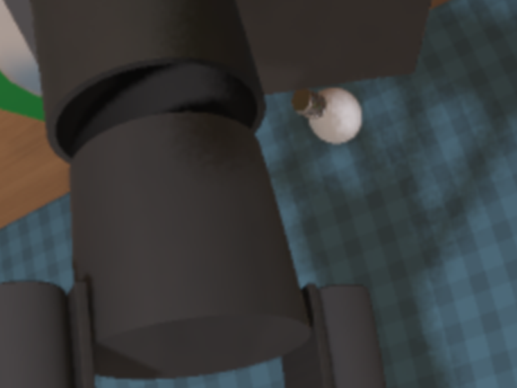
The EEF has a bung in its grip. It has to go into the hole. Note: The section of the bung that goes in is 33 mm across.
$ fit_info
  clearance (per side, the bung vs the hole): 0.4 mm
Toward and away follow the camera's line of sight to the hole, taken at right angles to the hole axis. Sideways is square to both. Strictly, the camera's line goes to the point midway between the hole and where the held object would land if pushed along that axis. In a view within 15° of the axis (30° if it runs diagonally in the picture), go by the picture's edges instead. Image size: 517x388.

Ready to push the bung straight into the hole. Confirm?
Yes. It's lined up and straight, so slide it straight in.
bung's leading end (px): (165, 166)
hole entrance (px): (157, 125)
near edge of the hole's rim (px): (145, 66)
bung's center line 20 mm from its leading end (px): (184, 284)
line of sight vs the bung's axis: 62 degrees
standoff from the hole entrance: 7.5 mm
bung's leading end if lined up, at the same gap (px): (164, 165)
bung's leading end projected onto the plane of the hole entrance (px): (158, 126)
